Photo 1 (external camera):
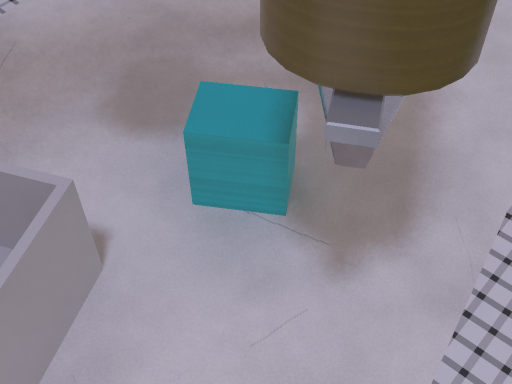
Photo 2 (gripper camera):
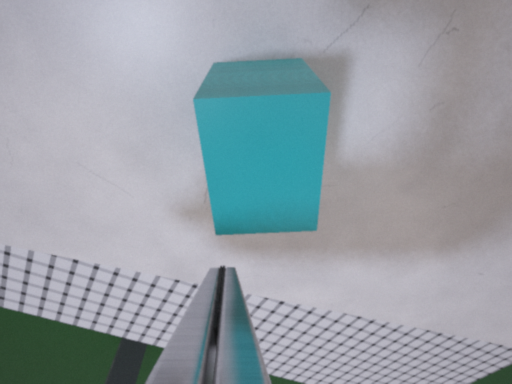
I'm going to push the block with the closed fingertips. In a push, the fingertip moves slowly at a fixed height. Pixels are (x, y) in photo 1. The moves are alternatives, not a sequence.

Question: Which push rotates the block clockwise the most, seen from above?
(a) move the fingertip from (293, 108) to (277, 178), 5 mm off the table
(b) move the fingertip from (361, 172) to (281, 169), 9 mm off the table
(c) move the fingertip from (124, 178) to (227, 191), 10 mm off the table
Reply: (a)

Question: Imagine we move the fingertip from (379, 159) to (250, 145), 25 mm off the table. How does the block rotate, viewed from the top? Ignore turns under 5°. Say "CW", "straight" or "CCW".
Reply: straight

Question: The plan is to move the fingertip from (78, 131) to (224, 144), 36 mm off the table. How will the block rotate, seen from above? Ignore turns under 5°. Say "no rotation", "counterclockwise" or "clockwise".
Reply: counterclockwise

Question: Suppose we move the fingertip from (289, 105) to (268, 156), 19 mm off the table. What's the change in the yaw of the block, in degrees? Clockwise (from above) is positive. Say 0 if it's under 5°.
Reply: 27

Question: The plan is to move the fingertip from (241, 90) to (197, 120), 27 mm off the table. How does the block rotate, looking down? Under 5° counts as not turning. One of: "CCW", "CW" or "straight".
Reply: CCW

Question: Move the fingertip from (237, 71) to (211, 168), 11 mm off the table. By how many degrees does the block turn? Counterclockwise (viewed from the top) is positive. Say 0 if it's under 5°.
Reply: 48

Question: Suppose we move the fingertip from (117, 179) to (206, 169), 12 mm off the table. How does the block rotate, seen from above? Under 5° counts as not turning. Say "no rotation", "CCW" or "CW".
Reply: no rotation

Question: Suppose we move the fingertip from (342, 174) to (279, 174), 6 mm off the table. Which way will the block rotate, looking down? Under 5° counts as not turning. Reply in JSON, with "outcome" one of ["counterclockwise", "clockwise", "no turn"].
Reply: {"outcome": "no turn"}

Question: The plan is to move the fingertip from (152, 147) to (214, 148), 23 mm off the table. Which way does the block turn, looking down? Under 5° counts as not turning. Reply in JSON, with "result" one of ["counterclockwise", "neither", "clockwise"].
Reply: {"result": "neither"}

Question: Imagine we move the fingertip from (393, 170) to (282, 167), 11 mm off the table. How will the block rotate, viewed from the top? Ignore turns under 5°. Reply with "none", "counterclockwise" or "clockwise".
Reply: none
